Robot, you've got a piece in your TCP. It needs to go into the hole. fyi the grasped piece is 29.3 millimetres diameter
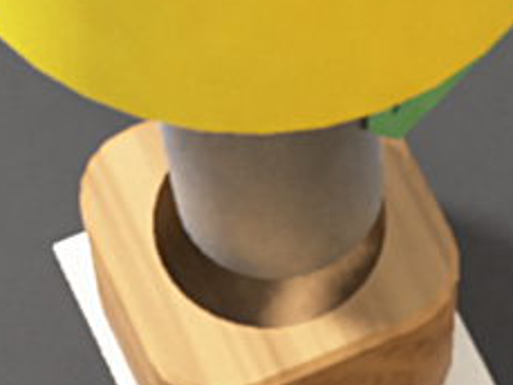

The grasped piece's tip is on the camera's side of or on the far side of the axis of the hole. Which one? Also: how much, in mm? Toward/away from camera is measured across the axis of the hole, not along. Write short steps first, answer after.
Tip at (281,191), hole at (269,220)
Gap along the axis ≈ 1.8 mm
Pushed straight in, it lands at (281,196)
Its miss has a component of 23.3 px away from the camera
Scale that way ≈ 6.41 px/mm
Offset = 23.3 / 6.41 = 3.6 mm
So: 3.6 mm to the far side

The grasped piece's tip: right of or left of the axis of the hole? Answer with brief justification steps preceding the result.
Tip at (281,191), hole at (269,220)
Gap along the axis ≈ 1.8 mm
Pushed straight in, it lands at (281,196)
Its miss has a component of 13.4 px right
Scale that way ≈ 7.08 px/mm
Offset = 13.4 / 7.08 = 1.9 mm
So: Right

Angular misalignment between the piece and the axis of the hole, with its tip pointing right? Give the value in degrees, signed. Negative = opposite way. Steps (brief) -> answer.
Tip at (281,191)
10 mm back along its center line: (275,159)
If it were straight, that would be at (279,160)
The difference has a component of 4.1 px left
At about 7.23 px/mm, that's 4.1 / 7.23 = 0.6 mm
Its back end leans asin(0.6 / 10) = 3° that way, so its tip points right
So: +3
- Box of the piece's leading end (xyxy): [192, 112, 370, 271]
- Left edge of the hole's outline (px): (152,227)
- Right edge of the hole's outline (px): (386,214)
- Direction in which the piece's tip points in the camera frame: [0.06, 0.42, 0.90]
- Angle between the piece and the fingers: 5°
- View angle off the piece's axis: 27°
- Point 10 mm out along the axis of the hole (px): (267,190)
